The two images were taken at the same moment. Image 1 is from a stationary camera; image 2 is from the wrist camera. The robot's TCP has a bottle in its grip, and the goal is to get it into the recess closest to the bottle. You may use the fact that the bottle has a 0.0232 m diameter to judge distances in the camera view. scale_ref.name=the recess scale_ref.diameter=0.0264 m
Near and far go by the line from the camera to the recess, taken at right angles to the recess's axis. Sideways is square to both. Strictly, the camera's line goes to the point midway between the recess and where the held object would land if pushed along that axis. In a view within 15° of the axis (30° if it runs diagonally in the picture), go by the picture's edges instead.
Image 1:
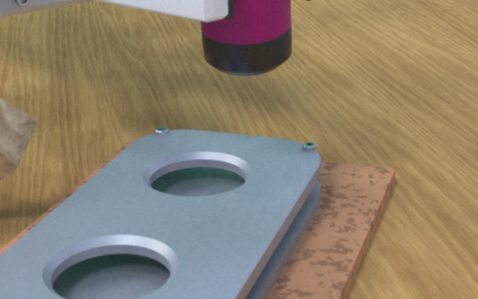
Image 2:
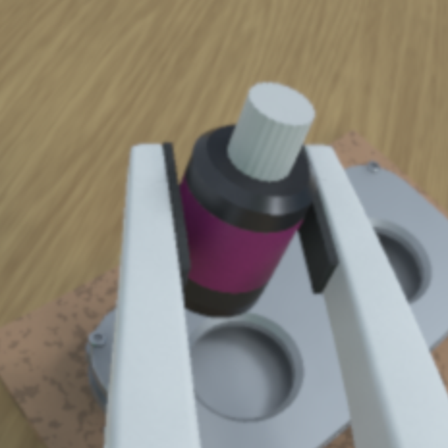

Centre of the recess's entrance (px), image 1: [197, 172]
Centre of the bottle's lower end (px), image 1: [248, 58]
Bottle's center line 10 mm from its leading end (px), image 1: [246, 23]
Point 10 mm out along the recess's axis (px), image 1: [196, 138]
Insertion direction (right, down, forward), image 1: [0.03, 0.92, 0.38]
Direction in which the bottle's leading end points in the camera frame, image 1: [0.06, 0.84, 0.54]
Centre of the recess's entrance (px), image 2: [243, 364]
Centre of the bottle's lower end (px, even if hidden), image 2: [205, 278]
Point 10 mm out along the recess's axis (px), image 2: [253, 345]
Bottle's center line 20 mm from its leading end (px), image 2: [237, 209]
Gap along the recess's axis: 30 mm
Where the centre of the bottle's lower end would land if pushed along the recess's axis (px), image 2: [182, 347]
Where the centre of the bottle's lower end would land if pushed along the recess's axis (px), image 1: [250, 164]
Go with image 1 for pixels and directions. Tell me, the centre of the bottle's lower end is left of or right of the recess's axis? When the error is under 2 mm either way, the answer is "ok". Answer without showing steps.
Right
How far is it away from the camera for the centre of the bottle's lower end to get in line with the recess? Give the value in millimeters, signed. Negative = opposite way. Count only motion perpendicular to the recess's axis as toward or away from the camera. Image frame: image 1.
-4
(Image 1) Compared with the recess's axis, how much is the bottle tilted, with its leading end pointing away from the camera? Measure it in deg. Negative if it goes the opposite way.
+10.2
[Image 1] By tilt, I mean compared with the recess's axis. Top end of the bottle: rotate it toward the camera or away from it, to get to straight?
Away
